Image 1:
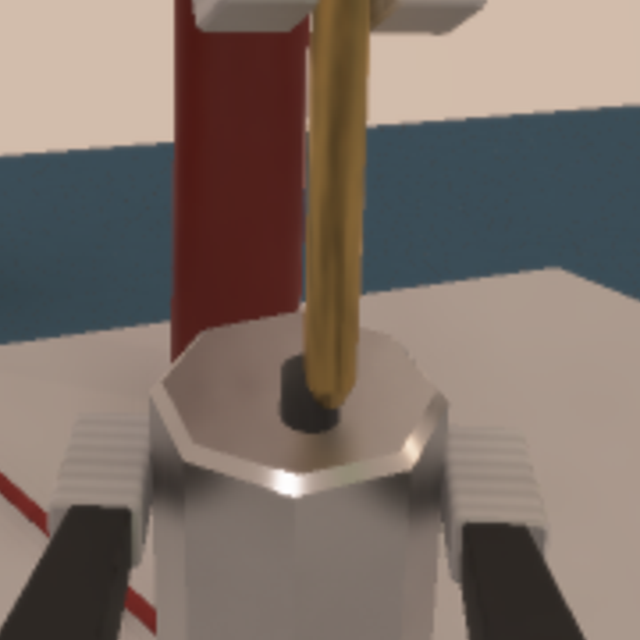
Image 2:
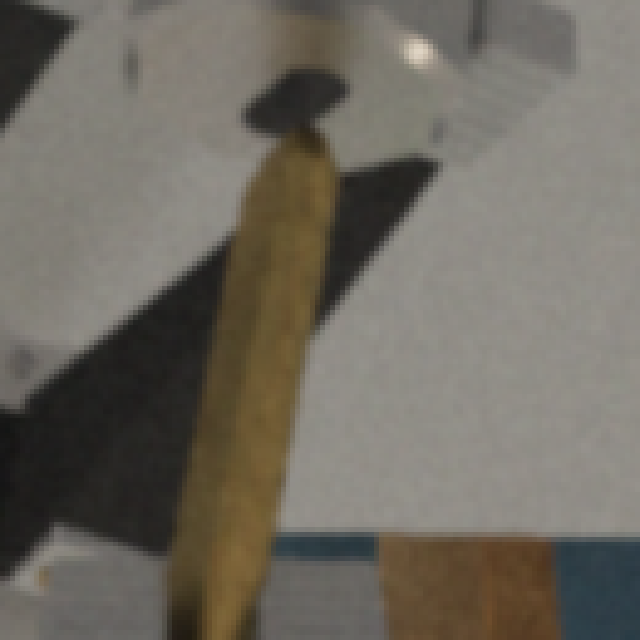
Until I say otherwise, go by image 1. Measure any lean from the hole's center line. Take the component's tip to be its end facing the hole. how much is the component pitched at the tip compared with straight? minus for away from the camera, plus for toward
-2.5°
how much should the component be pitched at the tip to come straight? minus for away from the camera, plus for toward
+2.5°
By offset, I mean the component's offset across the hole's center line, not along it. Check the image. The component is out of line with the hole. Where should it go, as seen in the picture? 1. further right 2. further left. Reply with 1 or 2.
2
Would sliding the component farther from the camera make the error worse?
No
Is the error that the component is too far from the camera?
No
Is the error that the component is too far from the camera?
No
